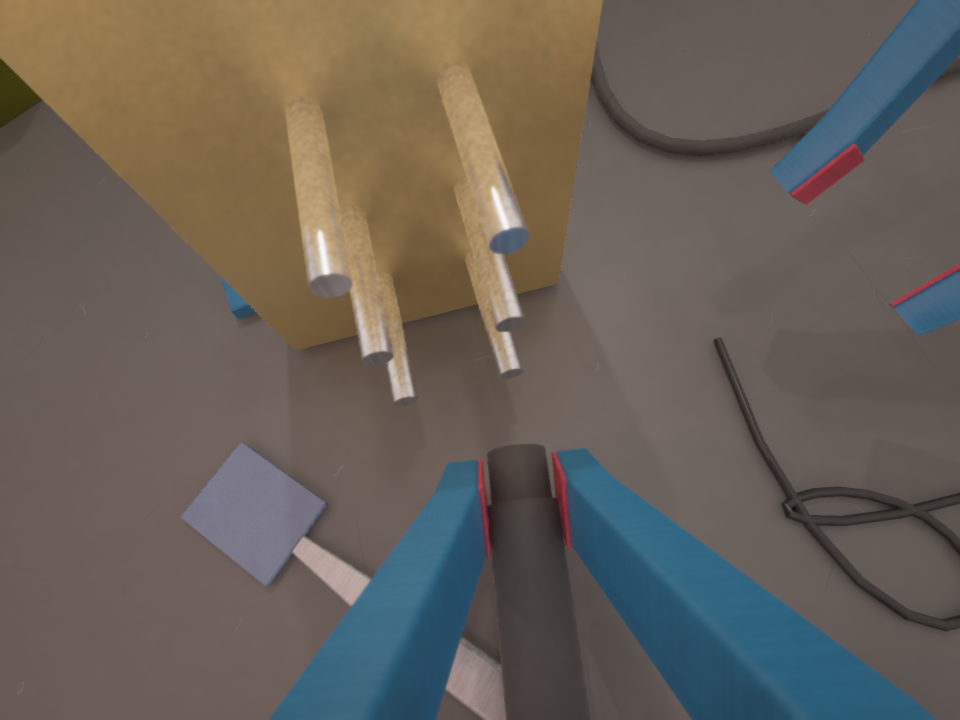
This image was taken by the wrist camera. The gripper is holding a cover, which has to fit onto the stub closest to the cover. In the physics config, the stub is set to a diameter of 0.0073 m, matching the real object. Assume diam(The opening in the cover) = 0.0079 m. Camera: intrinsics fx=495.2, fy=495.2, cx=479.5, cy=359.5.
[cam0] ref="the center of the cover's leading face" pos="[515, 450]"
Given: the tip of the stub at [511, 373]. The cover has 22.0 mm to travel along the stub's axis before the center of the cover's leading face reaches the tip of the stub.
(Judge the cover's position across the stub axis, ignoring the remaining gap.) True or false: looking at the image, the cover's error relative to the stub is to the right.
False

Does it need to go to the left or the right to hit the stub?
right

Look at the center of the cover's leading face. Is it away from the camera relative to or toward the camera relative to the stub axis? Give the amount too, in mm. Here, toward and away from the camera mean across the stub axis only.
1 mm away

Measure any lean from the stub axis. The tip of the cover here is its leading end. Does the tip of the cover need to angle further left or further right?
Further left

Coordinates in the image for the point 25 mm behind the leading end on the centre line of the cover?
[527, 545]

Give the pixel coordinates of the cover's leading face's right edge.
[545, 447]

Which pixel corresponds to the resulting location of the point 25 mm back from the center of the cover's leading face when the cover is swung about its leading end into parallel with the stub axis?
[542, 542]

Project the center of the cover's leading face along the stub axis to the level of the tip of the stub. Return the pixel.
[495, 379]
